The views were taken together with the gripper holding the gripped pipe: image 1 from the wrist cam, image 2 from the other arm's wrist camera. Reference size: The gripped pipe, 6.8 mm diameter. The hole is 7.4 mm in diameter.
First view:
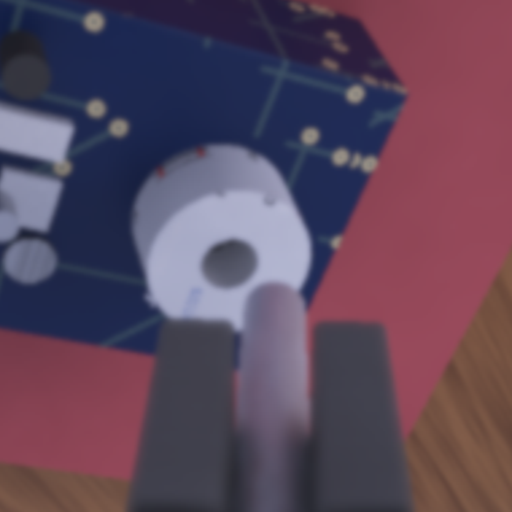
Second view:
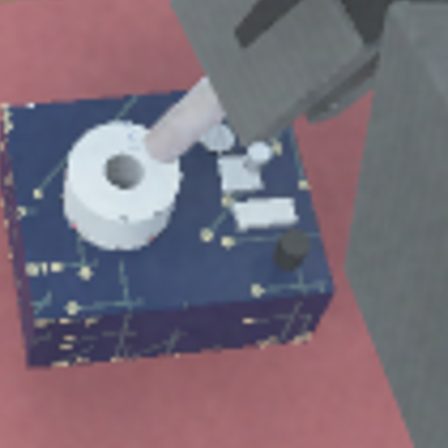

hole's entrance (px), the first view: (229,264)
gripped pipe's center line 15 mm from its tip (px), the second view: (203,107)
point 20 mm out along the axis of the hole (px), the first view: (266,360)
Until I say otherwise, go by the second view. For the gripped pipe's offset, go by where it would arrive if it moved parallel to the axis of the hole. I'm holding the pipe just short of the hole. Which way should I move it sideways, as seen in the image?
Left.
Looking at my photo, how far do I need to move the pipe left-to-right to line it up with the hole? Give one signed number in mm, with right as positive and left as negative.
-5.3 mm
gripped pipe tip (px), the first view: (274,310)
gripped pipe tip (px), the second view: (161,145)
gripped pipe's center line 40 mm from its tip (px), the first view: (270,491)
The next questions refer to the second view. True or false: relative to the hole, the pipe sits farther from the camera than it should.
False
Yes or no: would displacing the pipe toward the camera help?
No
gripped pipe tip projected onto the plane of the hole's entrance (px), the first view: (232,207)
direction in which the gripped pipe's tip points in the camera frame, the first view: [0.01, -0.49, 0.87]
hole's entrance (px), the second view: (124,171)
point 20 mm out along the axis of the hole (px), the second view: (137,113)
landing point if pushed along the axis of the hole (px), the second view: (145,206)
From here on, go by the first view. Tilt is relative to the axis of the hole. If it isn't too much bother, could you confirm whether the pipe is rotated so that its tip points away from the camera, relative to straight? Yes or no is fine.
Yes
